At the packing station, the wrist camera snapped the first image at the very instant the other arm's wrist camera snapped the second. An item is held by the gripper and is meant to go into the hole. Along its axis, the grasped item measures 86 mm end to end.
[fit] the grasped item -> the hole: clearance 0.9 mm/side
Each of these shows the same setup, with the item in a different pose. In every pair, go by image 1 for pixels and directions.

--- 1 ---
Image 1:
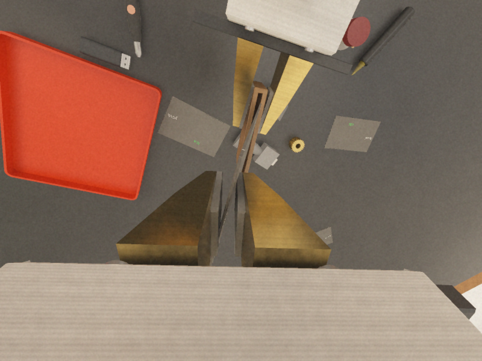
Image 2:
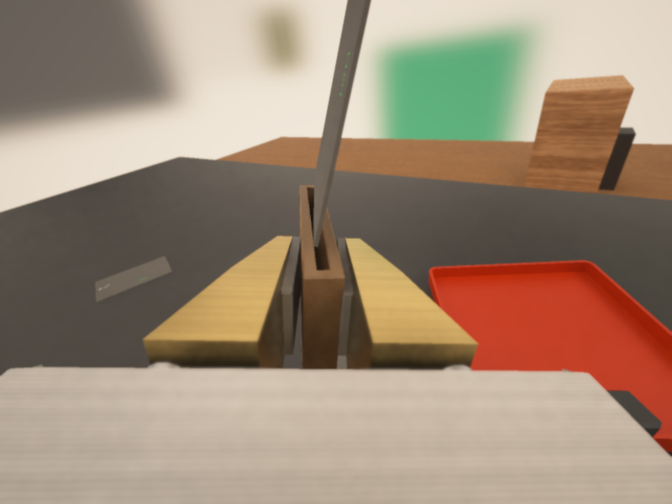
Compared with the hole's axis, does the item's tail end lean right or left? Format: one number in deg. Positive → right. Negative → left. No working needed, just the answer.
-9
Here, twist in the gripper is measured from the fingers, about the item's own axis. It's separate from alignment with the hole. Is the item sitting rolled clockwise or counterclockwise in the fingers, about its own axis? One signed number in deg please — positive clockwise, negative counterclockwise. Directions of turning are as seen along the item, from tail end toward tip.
11
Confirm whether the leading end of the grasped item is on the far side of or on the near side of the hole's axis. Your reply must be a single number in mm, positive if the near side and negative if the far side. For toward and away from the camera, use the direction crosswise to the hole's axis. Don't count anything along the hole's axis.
-4.0
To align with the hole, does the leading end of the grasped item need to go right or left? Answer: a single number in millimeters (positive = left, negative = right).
-1.6
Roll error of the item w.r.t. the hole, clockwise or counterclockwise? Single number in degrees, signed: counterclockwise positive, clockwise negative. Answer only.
-3
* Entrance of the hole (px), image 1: (250, 136)

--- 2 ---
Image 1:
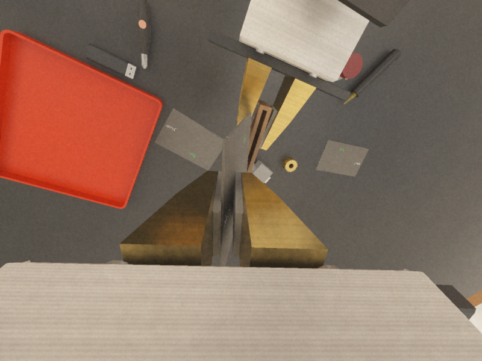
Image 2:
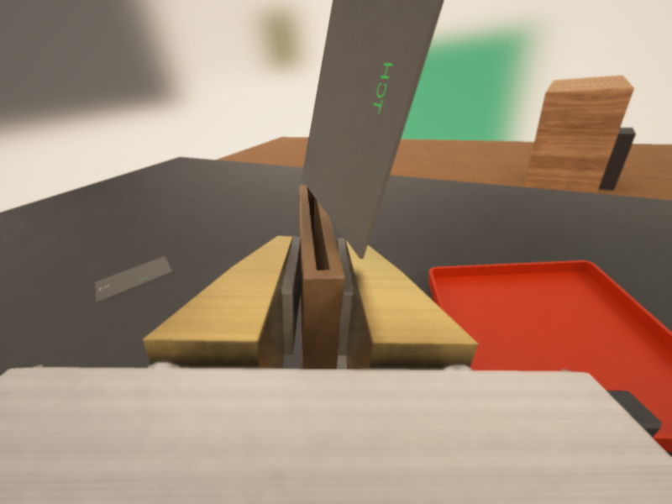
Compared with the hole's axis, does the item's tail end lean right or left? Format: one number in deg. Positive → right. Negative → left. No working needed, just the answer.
-8
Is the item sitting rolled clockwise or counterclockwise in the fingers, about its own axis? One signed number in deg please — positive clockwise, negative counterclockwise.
0
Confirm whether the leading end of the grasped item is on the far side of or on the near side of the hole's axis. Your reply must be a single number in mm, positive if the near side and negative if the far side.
0.0
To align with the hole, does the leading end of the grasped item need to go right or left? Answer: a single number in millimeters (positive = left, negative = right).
-3.1
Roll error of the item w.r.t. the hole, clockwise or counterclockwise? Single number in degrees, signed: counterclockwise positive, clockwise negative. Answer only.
13
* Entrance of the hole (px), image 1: (251, 151)

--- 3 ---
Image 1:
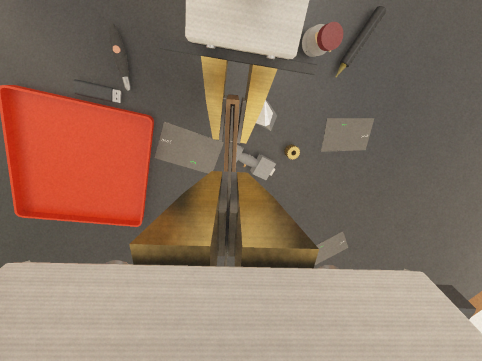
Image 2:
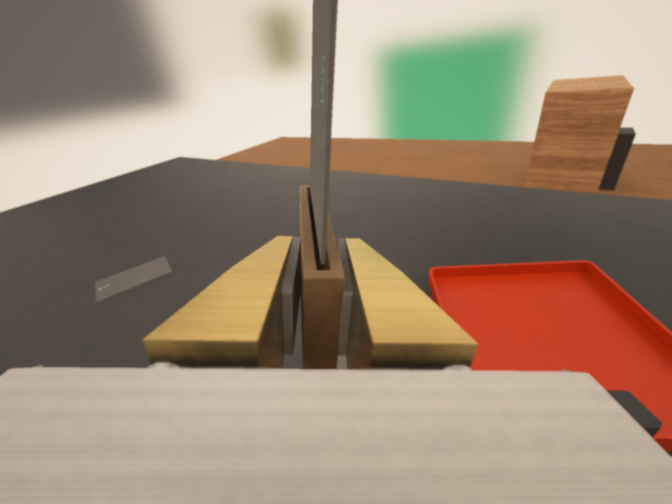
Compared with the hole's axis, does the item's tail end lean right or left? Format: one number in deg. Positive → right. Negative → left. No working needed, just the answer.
0
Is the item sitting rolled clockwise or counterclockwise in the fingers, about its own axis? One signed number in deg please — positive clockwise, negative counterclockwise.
0
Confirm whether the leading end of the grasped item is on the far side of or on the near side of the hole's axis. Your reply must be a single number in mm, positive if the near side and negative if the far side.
0.0
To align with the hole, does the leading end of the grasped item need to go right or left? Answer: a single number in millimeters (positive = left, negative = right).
0.0
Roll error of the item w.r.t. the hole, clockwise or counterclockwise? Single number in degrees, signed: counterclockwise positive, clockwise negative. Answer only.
0
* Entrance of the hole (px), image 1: (230, 147)
